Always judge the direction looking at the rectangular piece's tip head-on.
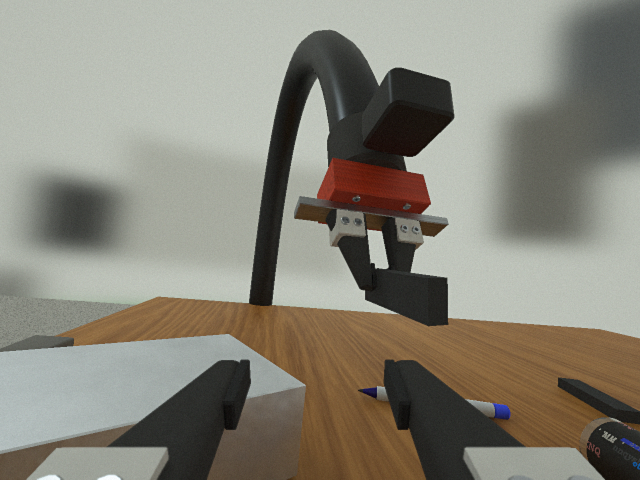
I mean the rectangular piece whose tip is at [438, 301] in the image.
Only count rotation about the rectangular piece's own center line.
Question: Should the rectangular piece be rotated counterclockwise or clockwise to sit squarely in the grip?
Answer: clockwise
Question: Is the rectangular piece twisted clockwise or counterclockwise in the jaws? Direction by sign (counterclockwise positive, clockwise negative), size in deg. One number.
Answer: +6
